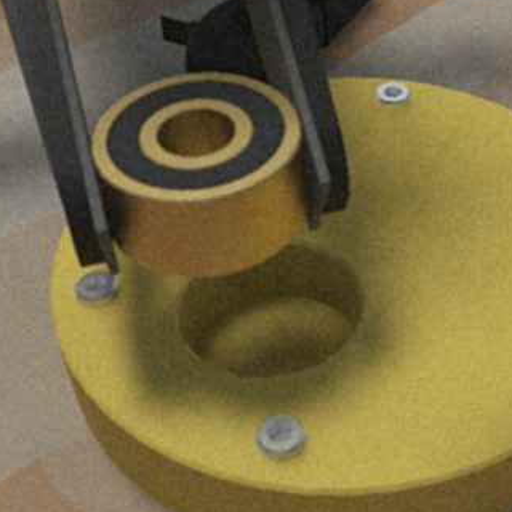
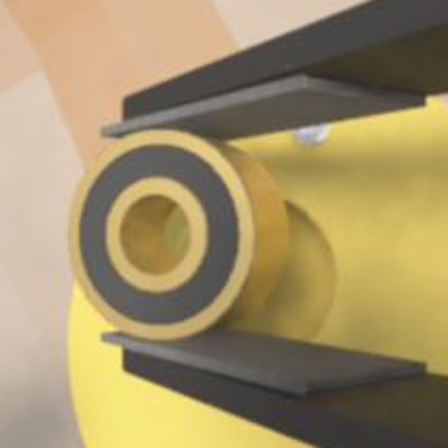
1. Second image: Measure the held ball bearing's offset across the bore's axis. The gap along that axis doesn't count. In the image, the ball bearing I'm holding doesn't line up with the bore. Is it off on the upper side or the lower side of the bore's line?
upper
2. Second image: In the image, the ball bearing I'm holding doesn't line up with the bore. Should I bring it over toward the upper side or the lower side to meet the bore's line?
lower
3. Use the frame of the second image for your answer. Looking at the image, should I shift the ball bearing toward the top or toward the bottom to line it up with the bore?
Shift it toward the bottom of the image.
